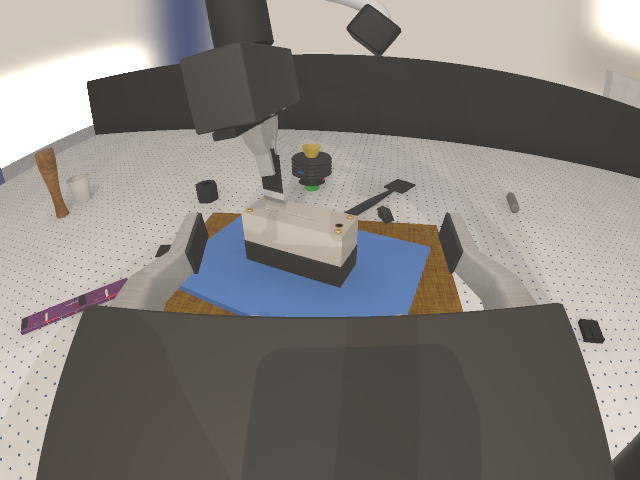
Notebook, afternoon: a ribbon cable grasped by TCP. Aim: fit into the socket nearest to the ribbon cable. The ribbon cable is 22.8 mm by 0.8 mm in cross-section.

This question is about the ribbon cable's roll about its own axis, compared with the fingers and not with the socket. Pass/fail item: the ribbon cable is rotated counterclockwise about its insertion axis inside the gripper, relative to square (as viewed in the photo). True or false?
False
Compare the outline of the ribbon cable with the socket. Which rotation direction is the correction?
Counterclockwise
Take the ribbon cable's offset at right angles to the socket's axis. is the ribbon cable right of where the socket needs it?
yes
